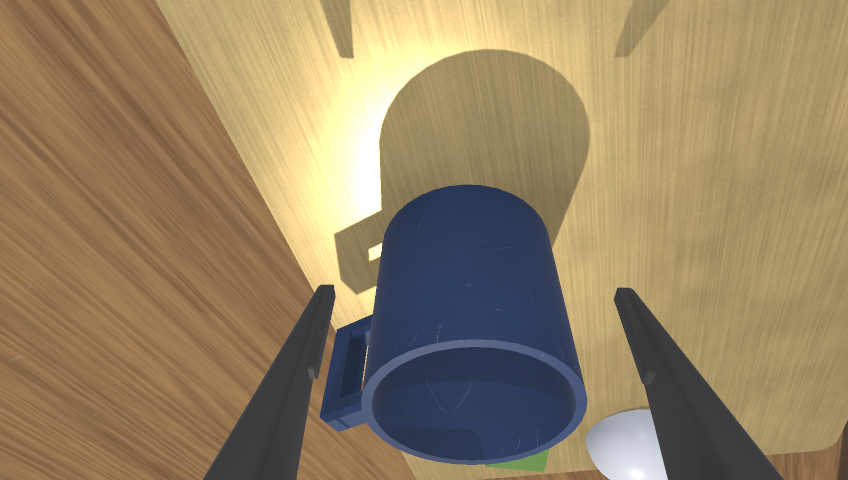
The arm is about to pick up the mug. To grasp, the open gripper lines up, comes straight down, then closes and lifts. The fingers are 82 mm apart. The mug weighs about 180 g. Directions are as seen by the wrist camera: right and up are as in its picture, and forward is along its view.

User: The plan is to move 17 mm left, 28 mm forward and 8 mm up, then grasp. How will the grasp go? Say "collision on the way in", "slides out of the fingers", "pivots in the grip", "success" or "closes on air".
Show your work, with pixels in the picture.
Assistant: Open fingertips: (300, 258) and (536, 260)
Their height above the table: 40 mm
Way in: a finger hits the mug at (554, 357).
Answer: collision on the way in

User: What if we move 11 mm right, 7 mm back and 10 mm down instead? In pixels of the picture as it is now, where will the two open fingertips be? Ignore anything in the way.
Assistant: (369, 326) and (663, 330)

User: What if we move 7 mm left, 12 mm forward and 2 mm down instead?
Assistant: (318, 292) and (577, 295)

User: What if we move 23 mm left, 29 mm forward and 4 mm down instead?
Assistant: (285, 292) and (519, 294)

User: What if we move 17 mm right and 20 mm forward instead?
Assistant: (395, 283) and (642, 286)

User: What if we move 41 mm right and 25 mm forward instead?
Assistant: (467, 282) and (709, 285)

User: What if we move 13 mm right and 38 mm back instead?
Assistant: (366, 305) and (738, 310)

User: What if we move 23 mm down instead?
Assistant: (335, 366) and (615, 371)
